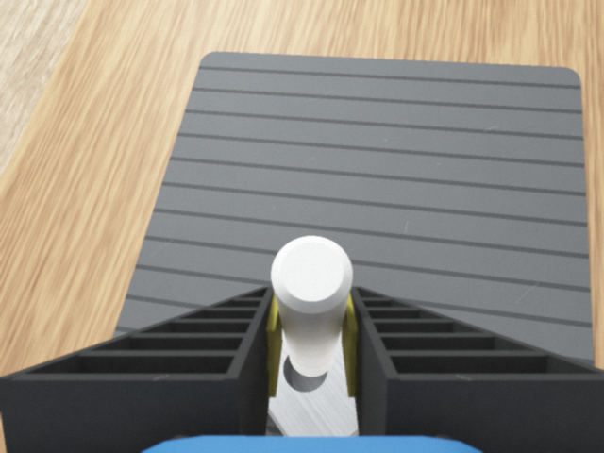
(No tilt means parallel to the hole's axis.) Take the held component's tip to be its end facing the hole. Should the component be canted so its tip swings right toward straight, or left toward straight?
Right
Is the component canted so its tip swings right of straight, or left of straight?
Left
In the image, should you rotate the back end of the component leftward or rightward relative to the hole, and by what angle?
Leftward, 6.9°
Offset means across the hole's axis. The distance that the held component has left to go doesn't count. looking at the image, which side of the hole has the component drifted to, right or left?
right
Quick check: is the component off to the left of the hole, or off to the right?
It's off to the right.
